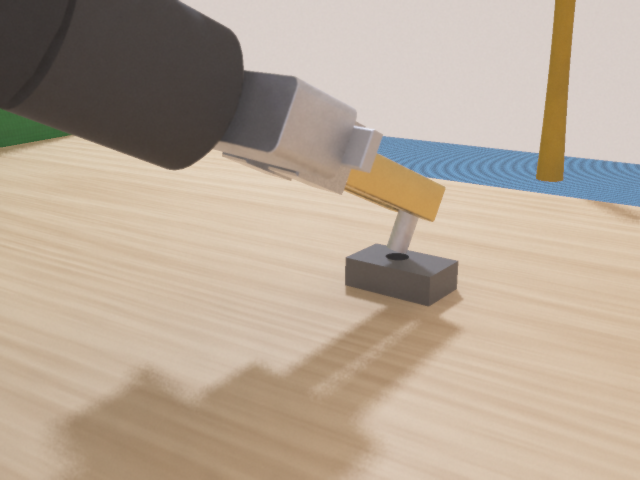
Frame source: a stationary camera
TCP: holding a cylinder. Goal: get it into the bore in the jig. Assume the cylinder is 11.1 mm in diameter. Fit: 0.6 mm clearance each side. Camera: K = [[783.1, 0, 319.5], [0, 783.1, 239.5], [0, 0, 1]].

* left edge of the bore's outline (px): [385, 256]
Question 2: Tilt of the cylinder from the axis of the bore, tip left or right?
left
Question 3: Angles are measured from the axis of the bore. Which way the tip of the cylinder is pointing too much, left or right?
It points too much to the left.
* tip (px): [396, 249]
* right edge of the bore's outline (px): [409, 257]
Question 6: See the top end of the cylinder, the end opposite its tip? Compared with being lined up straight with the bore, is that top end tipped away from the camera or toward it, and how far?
Away from the camera, 6 degrees.
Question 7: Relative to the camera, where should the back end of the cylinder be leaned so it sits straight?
Toward the camera
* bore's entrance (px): [397, 256]
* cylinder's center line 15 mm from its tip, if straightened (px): [397, 221]
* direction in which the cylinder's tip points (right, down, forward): [-0.30, 0.93, 0.22]
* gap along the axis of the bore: 4 mm
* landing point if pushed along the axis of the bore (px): [396, 256]
